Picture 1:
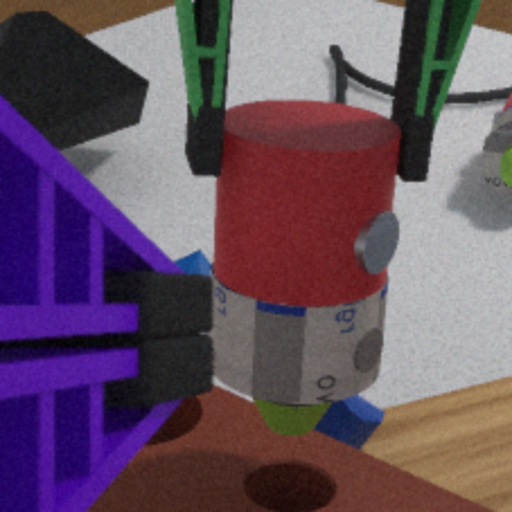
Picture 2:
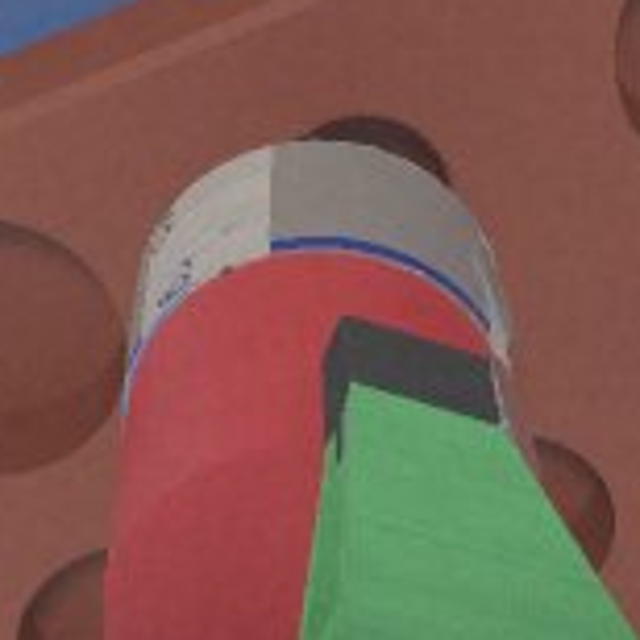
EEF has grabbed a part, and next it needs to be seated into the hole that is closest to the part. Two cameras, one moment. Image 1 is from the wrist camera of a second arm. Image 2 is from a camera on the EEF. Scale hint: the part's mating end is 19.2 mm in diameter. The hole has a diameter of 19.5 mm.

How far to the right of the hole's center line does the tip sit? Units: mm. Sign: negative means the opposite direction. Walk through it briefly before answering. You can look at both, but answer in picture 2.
Tip at (317, 238), hole at (360, 204)
Gap along the axis ≈ 12.2 mm
Pushed straight in, it lands at (314, 186)
Its miss has a component of 44.4 px to the left
Scale that way ≈ 9.3 px/mm
Offset = 44.4 / 9.3 = 4.8 mm
Final answer: -4.8
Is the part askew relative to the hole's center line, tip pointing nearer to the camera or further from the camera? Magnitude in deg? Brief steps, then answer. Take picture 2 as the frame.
Tip at (317, 238)
30 mm back along its center line: (317, 390)
If it were straight, that would be at (326, 383)
The difference has a component of 6.1 px further from the camera
At about 9.39 px/mm, that's 6.1 / 9.39 = 0.6 mm
Its back end leans asin(0.6 / 30) = 1° that way, so its tip points nearer to the camera
Final answer: 1° nearer
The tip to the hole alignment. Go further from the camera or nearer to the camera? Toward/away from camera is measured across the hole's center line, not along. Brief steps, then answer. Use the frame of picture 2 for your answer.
Picture 2: tip at (317, 238), hole at (360, 204)
Picture 1: tip at (290, 423), hole at (289, 485)
Let g be the gap along the axis, d the offset away from picture 2's camera, and s the offset to the right in picture 2
s ≈ -4.8 mm
In picture 2 it looks 2.9 mm out along the axis: 0.43 g + 0.9 d + 0.02 s = 2.9
In picture 1 it looks 13.1 mm out along the axis: 0.83 g - 0.35 d - 0.43 s = 13.1
Solving: g = 12.2 mm, d = -2.5 mm
Final answer: further
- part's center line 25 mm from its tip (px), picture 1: (297, 318)
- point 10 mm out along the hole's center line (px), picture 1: (293, 445)
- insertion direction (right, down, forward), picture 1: [-0.12, 0.90, 0.41]
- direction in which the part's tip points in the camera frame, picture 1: [-0.08, 0.91, 0.40]
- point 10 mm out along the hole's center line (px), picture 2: (364, 246)
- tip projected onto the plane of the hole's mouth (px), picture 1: (285, 471)
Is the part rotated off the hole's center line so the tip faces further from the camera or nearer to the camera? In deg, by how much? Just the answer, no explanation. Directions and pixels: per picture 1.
1° nearer
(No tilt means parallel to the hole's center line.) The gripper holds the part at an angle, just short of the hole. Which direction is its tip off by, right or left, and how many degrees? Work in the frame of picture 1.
Right, 2 degrees
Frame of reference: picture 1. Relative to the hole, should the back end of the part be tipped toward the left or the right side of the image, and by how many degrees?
Toward the right side, 2 degrees
